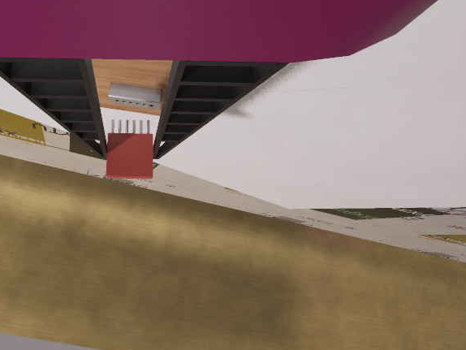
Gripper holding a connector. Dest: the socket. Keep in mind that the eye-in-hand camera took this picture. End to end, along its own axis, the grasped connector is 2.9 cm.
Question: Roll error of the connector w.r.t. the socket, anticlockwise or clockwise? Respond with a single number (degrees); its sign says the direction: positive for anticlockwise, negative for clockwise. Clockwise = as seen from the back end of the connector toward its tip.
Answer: -5
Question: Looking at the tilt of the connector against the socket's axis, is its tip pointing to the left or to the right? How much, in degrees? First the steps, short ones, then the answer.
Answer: Tip at [130, 120]
20 mm back along its center line: [129, 158]
If it were straight, that would be at [122, 158]
The difference has a component of 7.1 px to the right
At about 2.07 px/mm, that's 7.1 / 2.07 = 3.4 mm
Its back end leans asin(3.4 / 20) = 10° that way, so its tip points to the left
Final answer: left, 10 degrees
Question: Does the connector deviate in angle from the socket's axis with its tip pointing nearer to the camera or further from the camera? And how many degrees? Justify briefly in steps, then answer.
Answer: If it were straight, the connector would be seen about 68° from end-on
It's seen about 68° from end-on
Its back end leans 68 - 68 = 0°
Final answer: 0 degrees
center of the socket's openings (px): [134, 103]
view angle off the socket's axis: 65 degrees
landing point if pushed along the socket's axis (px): [134, 103]
